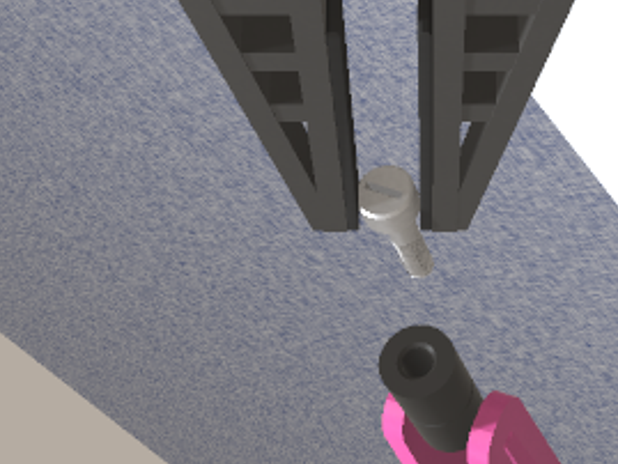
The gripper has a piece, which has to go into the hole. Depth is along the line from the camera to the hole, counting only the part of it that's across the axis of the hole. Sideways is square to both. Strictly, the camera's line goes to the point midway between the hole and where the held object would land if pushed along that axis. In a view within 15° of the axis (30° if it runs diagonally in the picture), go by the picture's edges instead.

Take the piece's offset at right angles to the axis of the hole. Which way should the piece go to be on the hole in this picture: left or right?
left
